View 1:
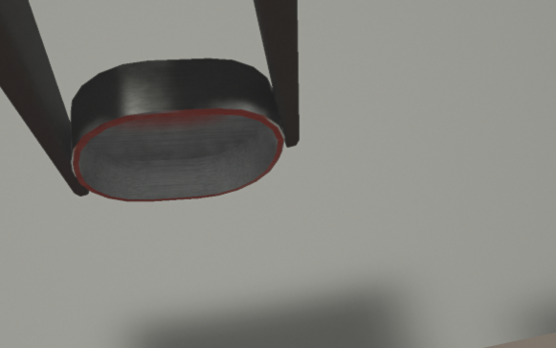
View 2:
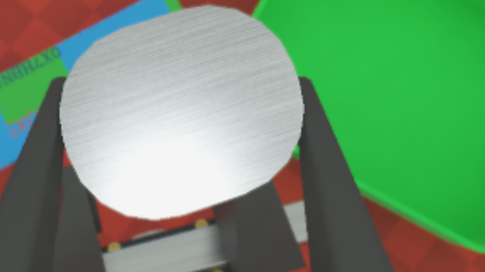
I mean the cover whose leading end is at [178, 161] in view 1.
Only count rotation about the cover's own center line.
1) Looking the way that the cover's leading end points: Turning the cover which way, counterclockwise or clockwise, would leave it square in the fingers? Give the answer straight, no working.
Clockwise
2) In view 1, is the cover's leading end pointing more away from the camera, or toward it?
Toward
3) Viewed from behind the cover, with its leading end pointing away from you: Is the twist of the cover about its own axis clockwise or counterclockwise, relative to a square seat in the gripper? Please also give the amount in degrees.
18.2° counterclockwise
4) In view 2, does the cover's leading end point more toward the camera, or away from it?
Away
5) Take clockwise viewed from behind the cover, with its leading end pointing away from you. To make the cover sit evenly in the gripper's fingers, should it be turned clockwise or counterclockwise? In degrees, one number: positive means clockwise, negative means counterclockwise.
+18.2
